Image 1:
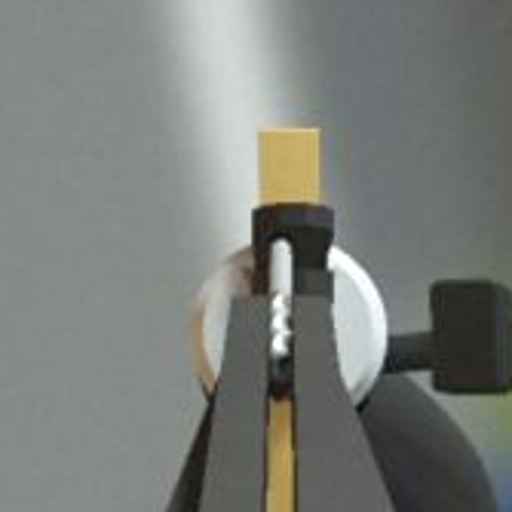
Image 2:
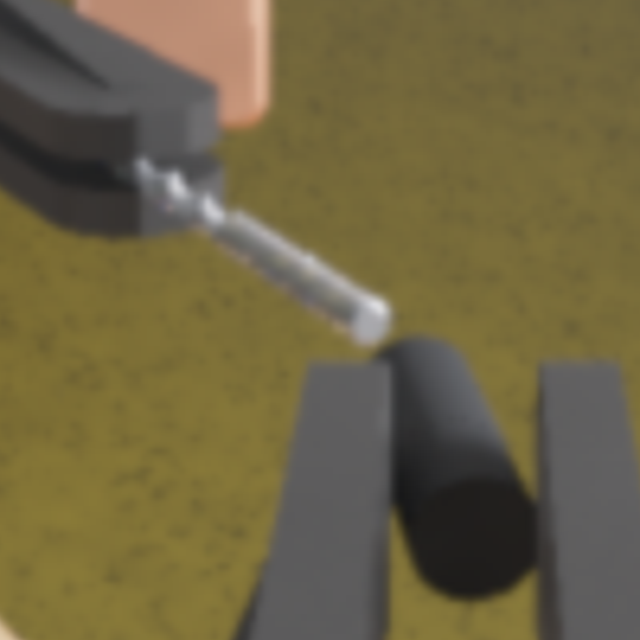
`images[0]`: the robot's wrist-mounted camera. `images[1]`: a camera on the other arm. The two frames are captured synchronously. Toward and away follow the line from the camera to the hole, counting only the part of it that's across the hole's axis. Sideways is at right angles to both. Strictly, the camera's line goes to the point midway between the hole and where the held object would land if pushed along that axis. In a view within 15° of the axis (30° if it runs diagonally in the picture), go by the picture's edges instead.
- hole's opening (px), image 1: (280, 245)
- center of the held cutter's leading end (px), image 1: (280, 249)
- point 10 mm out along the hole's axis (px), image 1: (280, 243)
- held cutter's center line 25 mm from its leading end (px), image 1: (280, 300)
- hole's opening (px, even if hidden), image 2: (414, 391)
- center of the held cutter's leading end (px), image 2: (370, 324)
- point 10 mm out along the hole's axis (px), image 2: (394, 341)
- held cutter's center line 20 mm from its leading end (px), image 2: (259, 250)
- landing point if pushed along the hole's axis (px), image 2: (397, 392)
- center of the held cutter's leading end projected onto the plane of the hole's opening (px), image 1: (280, 252)
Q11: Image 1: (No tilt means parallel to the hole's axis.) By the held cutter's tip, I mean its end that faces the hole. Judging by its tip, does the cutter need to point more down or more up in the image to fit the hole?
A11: down
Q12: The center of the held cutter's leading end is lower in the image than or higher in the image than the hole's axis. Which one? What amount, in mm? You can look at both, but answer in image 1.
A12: 1.2 mm lower
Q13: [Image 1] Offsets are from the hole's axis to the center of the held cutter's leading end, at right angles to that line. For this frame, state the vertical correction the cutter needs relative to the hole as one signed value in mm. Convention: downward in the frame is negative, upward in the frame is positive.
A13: +1.2 mm
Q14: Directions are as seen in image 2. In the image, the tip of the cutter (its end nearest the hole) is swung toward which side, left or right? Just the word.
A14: right
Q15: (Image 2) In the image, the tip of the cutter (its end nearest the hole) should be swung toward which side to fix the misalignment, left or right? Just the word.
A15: left
